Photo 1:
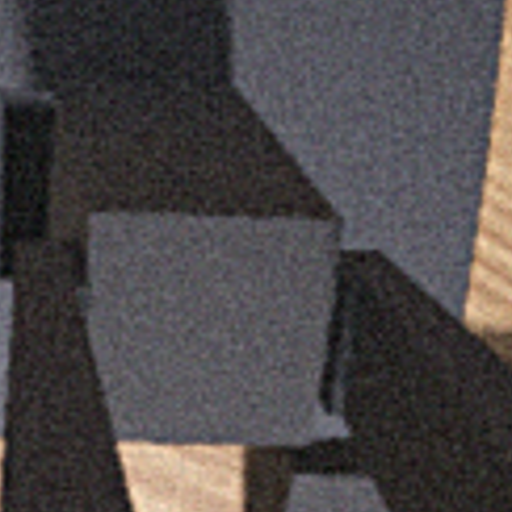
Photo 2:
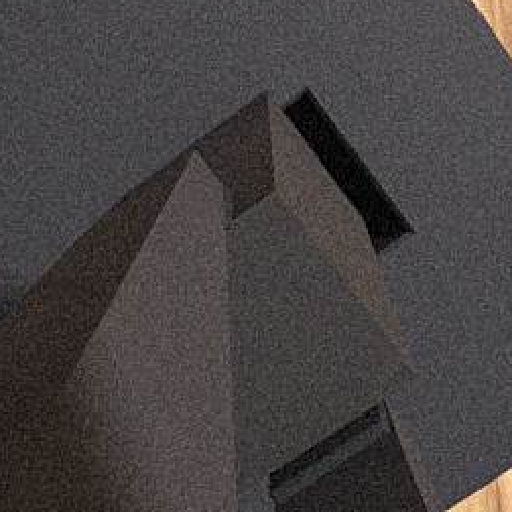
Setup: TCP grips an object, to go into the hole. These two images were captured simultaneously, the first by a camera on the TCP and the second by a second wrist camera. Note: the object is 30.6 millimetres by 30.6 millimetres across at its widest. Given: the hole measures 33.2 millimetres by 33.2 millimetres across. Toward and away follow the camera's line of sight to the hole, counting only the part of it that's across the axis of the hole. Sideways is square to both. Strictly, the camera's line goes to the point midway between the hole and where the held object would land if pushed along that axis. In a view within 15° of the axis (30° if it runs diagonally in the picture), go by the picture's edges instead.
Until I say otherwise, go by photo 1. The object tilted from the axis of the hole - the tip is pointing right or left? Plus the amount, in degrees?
1° right
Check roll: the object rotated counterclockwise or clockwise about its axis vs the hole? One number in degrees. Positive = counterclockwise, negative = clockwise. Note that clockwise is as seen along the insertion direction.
-1
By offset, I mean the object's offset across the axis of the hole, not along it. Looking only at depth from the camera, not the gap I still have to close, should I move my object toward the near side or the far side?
Toward the far side.
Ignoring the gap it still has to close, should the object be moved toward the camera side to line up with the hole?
No
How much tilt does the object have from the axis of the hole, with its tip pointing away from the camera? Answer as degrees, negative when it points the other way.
1
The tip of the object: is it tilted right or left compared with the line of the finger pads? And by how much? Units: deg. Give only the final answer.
1° right
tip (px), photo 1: [141, 171]
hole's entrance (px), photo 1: [98, 188]
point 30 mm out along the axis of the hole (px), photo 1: [119, 250]
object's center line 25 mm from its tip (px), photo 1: [160, 219]
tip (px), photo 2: [249, 204]
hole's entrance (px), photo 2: [287, 217]
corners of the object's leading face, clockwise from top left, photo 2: [133, 188], [266, 89], [363, 220], [233, 311]
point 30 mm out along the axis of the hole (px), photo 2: [293, 267]
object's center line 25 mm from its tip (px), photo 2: [249, 246]
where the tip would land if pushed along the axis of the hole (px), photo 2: [249, 201]
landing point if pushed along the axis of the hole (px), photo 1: [139, 167]
